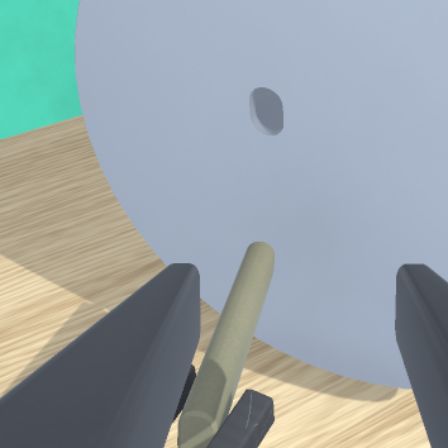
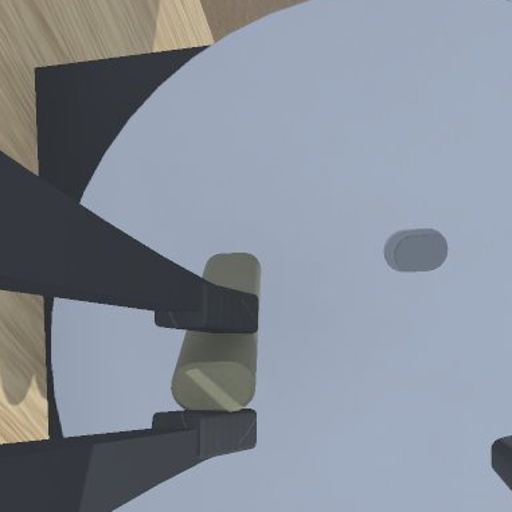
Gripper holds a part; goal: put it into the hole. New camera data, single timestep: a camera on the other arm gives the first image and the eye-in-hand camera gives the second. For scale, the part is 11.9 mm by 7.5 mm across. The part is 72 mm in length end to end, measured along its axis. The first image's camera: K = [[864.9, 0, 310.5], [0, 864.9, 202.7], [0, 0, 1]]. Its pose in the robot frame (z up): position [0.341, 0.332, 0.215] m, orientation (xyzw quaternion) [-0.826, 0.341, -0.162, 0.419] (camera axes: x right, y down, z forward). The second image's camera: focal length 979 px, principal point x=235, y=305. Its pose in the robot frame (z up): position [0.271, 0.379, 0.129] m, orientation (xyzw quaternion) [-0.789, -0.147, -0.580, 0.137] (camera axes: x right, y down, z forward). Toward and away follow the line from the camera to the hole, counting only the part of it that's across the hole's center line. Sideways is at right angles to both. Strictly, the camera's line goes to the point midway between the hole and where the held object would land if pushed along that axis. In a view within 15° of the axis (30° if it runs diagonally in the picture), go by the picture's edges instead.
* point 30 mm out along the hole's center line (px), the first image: x=208, y=176
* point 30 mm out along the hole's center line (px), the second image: x=396, y=240
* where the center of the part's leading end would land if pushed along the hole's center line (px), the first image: x=281, y=230
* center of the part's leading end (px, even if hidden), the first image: x=260, y=260
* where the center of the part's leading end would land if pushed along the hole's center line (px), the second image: x=250, y=272
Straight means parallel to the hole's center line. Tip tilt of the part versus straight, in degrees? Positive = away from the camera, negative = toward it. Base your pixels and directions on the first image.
+20°
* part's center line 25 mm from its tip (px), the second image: x=227, y=300
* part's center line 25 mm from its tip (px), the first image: x=242, y=309
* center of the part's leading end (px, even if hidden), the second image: x=233, y=269
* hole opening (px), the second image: x=415, y=250
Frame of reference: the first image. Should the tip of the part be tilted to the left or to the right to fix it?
The tip should be tilted to the right.
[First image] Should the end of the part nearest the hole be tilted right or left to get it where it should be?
right
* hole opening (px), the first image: x=266, y=111
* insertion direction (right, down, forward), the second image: [0.29, 0.01, 0.96]
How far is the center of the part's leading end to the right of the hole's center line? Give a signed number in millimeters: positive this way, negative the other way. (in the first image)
22.1
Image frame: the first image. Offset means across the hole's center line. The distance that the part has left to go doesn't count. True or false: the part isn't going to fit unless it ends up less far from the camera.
True
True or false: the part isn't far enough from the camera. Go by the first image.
False
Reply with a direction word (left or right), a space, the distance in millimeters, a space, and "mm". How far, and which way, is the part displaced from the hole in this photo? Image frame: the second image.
left 36.5 mm
